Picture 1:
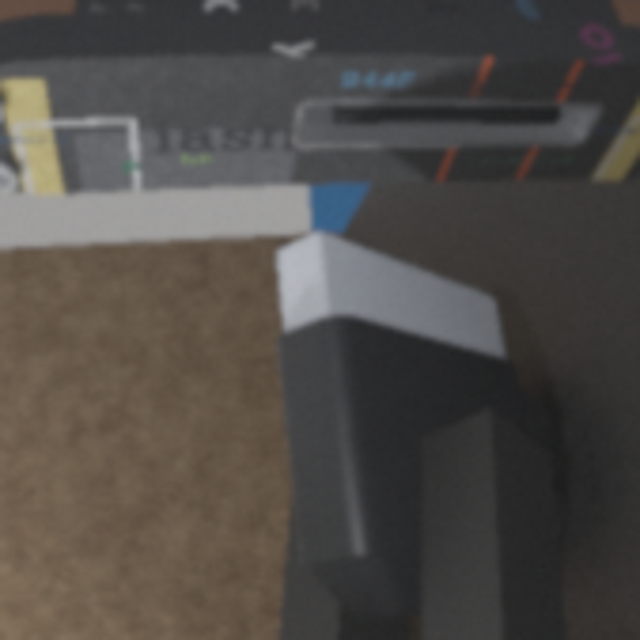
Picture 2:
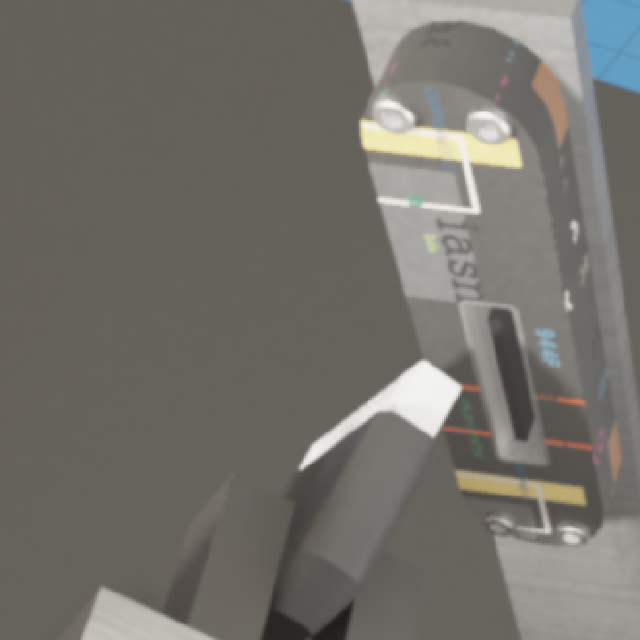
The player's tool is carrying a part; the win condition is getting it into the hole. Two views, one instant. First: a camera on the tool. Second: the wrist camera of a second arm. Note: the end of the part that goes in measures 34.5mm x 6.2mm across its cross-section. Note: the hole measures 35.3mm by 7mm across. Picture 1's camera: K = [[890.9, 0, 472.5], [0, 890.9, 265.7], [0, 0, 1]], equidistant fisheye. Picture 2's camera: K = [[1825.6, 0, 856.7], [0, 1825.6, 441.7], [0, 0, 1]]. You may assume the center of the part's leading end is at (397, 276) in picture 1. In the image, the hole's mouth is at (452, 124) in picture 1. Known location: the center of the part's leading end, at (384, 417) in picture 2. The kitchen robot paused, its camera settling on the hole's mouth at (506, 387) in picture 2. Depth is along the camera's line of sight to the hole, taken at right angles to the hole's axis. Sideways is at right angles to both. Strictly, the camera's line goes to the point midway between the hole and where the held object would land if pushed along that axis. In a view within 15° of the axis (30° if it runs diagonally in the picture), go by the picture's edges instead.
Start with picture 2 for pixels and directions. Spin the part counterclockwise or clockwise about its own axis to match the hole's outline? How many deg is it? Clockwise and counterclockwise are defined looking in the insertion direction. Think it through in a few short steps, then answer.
Across its leading end, its midline runs from (365, 404) to (402, 429)
Matched to the hole, that would run from (363, 412) to (405, 421)
So it's rolled about 40° clockwise
Final answer: Counterclockwise, 40 degrees
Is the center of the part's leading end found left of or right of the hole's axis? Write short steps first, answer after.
Leading end at (384, 417), hole at (506, 387)
Gap along the axis ≈ 12.5 mm
Pushed straight in, it lands at (412, 349)
Its miss has a component of 101.8 px left
Scale that way ≈ 7.15 px/mm
Offset = 101.8 / 7.15 = 14.2 mm
Final answer: Left
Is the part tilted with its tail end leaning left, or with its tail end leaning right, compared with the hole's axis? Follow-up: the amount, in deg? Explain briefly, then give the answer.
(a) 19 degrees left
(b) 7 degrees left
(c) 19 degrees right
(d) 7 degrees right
Leading end at (384, 417)
30 mm back along its center line: (284, 591)
If it were straight, that would be at (310, 598)
The difference has a component of 27.8 px left
At about 8.06 px/mm, that's 27.8 / 8.06 = 3.4 mm
Its tail end leans asin(3.4 / 30) = 7° that way, so its leading end points right
Final answer: b
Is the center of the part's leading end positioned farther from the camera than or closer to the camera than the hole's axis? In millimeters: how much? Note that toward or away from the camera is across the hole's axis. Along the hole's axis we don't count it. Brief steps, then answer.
Picture 2: leading end at (384, 417), hole at (506, 387)
Picture 1: leading end at (397, 276), hole at (452, 124)
Let g be the gap along the axis, d the offset away from picture 2's camera, and s the offset to the right in picture 2
s ≈ -14.2 mm
In picture 2 it looks 9.4 mm out along the axis: 0.81 g + 0.58 d + 0.02 s = 9.4
In picture 1 it looks -10.6 mm across the axis (right is positive): 0.71 d + 0.71 s = -10.6
Solving: g = 12.5 mm, d = -0.7 mm
Final answer: Closer, 0.7 mm
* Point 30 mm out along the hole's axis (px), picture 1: (512, 362)
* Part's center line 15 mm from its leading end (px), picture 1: (415, 399)
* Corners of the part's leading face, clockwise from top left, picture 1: (275, 250), (319, 229), (495, 297), (456, 311)
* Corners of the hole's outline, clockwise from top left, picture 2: (462, 302), (512, 309), (545, 464), (500, 458)
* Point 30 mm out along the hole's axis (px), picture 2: (445, 558)
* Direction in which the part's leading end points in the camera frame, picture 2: [0.27, -0.75, 0.60]
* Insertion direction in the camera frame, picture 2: [0.16, -0.78, 0.60]
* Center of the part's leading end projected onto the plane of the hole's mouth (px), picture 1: (381, 189)
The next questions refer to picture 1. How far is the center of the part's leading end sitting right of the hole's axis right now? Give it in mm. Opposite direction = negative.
-10.0
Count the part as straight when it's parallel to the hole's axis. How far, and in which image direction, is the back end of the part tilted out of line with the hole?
3° to the left
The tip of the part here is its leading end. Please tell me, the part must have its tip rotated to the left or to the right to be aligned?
To the left.
